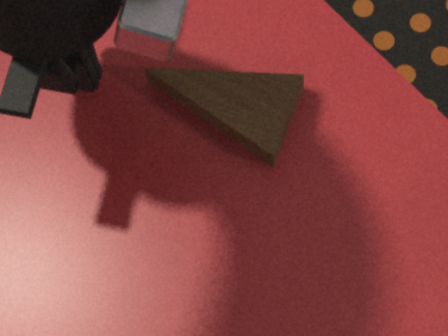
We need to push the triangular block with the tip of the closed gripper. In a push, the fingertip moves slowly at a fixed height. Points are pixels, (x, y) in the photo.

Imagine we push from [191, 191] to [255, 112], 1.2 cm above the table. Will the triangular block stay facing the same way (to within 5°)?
No
